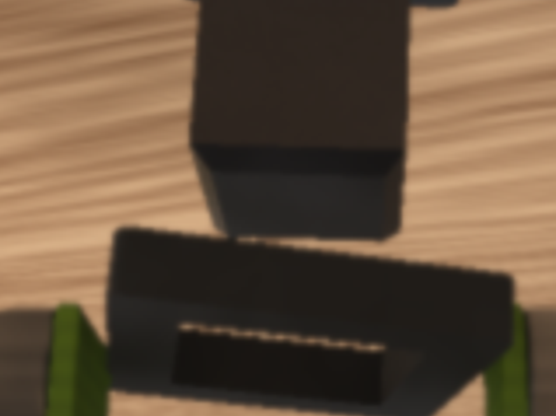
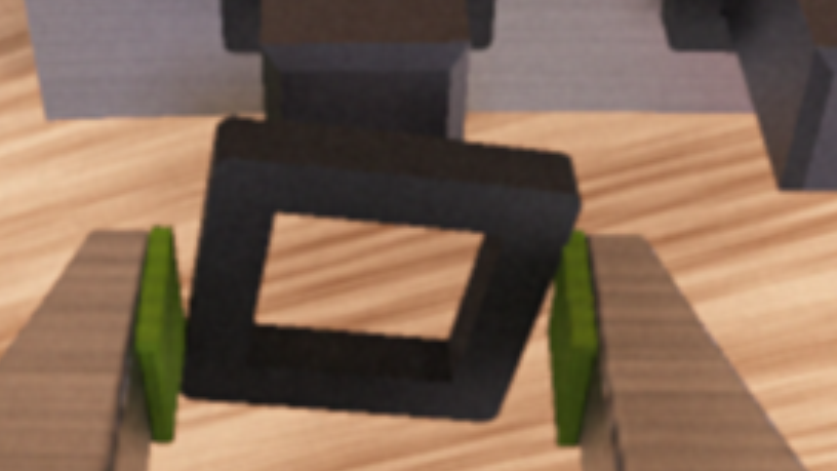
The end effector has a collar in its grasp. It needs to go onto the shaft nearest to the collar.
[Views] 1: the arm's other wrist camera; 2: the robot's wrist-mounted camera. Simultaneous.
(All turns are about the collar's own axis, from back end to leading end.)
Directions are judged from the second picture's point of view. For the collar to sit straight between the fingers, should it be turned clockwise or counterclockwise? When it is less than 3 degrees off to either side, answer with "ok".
counterclockwise
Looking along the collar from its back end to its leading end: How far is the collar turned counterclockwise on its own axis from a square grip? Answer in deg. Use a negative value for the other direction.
-10.5
